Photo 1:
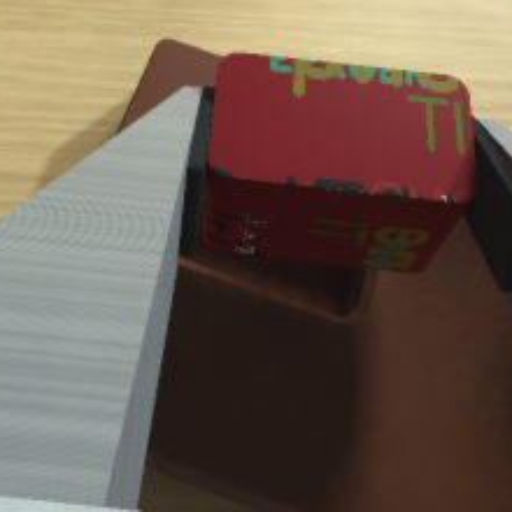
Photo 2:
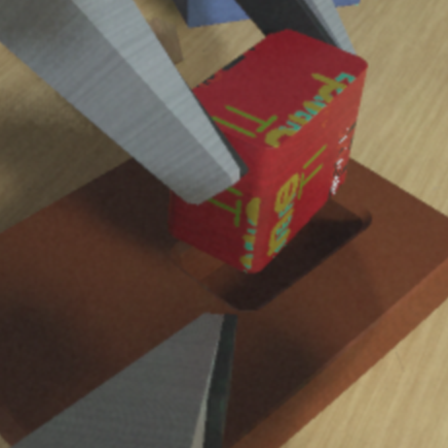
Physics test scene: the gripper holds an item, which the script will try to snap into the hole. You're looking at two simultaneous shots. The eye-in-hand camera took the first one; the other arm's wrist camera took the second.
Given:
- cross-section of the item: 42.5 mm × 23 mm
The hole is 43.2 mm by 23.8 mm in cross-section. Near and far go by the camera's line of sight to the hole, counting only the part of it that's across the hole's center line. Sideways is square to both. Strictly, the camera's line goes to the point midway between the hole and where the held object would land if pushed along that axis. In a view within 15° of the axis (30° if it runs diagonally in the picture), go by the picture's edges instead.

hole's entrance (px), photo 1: (269, 224)
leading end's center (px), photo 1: (317, 202)
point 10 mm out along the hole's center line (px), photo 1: (277, 206)
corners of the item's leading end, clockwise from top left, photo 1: (212, 136), (425, 159), (431, 275), (198, 250)
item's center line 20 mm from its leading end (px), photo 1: (333, 154)
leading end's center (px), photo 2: (260, 202)
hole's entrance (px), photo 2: (274, 235)
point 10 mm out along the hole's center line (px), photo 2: (276, 203)
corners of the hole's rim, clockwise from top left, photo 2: (171, 254), (298, 171), (370, 217), (245, 310)
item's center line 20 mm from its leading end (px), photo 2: (270, 127)
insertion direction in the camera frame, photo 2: [-0.05, 0.76, 0.65]
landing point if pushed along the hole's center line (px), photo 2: (257, 251)
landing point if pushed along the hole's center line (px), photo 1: (301, 231)

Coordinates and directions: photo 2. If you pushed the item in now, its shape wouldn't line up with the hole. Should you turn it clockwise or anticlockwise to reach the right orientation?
Turn it clockwise.

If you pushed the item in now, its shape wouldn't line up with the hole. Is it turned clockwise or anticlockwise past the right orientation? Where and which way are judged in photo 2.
It's turned anticlockwise past it.

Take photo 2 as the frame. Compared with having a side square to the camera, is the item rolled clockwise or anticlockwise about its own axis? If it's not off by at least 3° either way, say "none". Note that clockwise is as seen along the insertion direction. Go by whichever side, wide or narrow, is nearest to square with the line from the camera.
clockwise

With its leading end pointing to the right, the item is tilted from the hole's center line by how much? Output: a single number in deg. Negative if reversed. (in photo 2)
-4

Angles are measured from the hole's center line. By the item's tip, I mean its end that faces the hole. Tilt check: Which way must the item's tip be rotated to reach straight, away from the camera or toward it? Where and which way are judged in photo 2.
The tip must be rotated 3° away from the camera.

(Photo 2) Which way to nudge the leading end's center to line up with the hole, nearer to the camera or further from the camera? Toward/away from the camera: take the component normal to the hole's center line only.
further

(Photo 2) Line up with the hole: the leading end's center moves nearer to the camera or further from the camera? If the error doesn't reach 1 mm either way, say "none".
further

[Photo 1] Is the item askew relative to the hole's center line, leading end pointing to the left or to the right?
right
